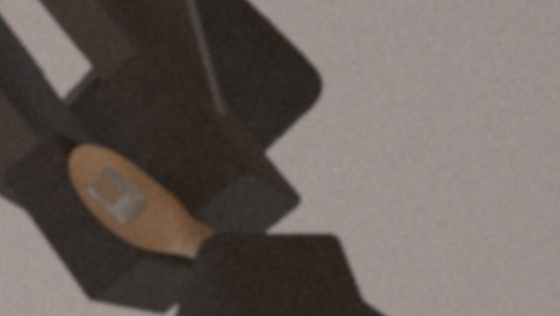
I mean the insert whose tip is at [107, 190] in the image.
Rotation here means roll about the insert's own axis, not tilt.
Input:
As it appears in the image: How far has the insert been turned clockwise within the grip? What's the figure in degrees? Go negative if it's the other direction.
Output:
-8.4
